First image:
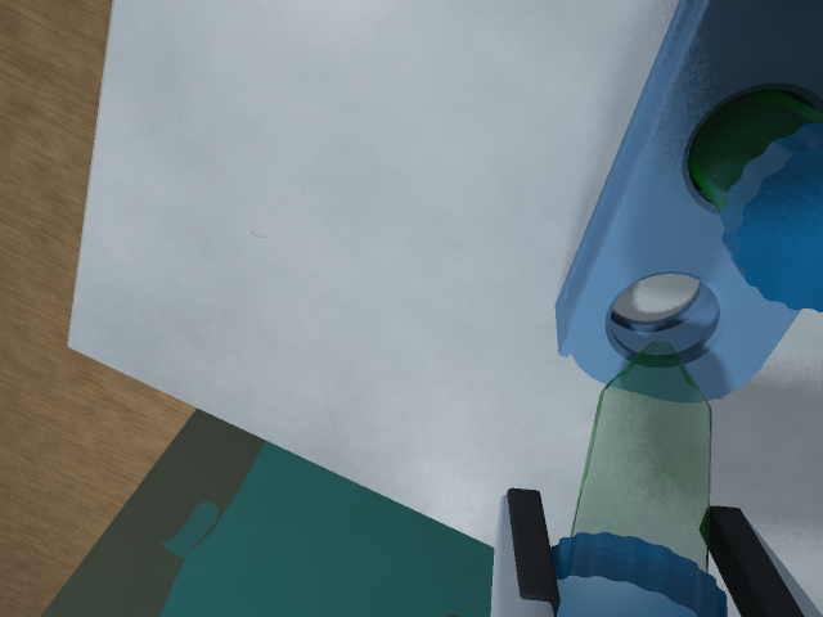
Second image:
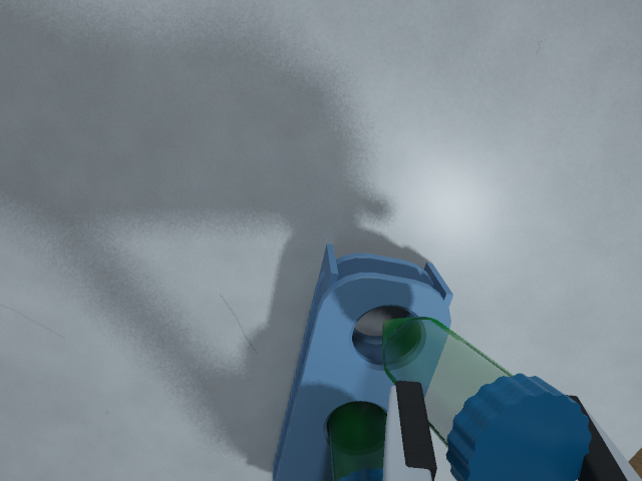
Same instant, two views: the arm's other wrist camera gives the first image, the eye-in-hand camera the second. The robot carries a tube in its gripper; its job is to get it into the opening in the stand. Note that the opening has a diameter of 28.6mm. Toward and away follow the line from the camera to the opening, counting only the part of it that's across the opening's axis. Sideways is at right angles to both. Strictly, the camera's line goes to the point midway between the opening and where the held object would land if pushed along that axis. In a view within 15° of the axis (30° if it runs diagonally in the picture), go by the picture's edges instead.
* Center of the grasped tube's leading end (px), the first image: x=660, y=348
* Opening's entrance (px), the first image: x=664, y=322
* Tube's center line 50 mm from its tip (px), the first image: x=642, y=497
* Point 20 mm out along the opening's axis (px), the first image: x=681, y=364
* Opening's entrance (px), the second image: x=387, y=338
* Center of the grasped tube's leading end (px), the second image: x=389, y=326
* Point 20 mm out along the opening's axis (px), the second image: x=397, y=370
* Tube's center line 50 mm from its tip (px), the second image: x=460, y=392
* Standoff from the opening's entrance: 2.4 mm
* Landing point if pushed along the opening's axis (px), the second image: x=388, y=323
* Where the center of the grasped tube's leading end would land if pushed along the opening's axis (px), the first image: x=658, y=343
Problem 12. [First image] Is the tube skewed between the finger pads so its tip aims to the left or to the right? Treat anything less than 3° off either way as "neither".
Right
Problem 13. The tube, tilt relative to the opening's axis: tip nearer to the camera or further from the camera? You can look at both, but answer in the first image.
Nearer
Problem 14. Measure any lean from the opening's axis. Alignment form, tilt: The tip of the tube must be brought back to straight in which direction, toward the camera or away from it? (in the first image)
The tip must be brought back 3° away from the camera.
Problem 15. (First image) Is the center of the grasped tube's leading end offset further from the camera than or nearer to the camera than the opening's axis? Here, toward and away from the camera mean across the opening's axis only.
Further
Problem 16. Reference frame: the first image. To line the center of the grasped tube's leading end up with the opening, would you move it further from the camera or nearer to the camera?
Nearer
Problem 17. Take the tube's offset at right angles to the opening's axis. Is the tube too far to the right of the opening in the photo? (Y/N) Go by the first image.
N
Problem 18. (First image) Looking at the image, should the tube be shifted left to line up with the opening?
No
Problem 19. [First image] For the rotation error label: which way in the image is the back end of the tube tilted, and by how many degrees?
Left, 16°
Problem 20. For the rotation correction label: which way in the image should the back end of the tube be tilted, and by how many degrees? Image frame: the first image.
Right, 16°
